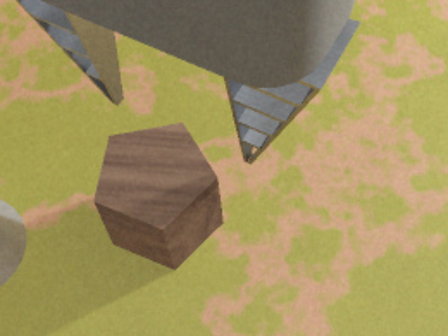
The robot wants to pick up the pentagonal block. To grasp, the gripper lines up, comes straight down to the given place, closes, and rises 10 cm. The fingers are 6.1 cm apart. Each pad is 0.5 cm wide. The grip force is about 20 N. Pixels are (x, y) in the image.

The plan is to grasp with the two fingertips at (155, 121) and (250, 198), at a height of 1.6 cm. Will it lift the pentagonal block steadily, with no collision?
No.
